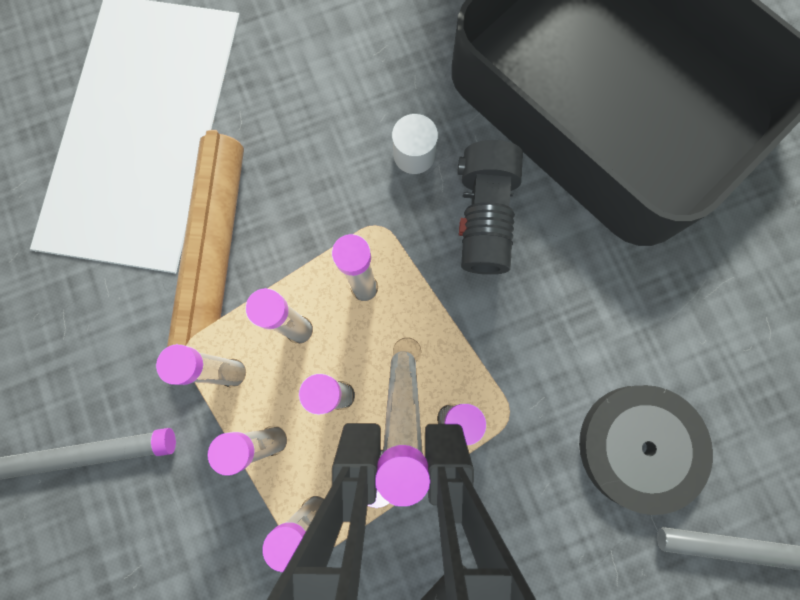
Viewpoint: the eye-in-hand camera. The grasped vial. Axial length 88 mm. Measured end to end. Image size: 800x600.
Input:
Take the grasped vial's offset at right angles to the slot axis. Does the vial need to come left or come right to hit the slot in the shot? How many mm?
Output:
Right, 1.5 mm
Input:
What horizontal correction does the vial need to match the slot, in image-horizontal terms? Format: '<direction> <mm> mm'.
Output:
right 1.5 mm
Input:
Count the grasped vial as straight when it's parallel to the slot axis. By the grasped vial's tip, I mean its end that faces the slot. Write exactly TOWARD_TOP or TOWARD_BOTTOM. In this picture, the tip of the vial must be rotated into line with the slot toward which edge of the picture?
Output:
TOWARD_BOTTOM
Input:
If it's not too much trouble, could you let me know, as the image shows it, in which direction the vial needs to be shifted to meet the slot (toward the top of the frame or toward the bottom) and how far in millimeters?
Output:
Toward the top of the frame, 4.4 mm
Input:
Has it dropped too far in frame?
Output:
Yes
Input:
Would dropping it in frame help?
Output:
No
